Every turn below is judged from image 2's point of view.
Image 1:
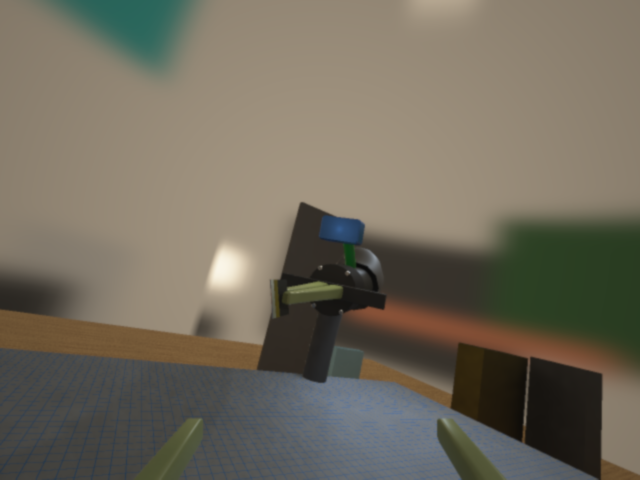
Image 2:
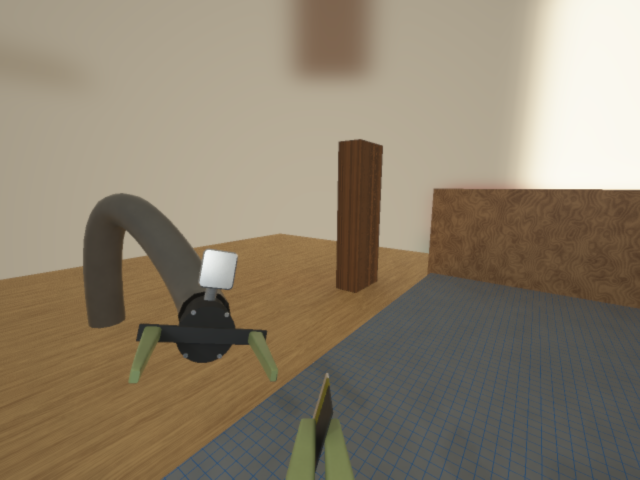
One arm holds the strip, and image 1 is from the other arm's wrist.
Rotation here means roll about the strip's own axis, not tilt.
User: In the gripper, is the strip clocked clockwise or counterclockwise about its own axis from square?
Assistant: Clockwise

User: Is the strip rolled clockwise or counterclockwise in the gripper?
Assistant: Clockwise
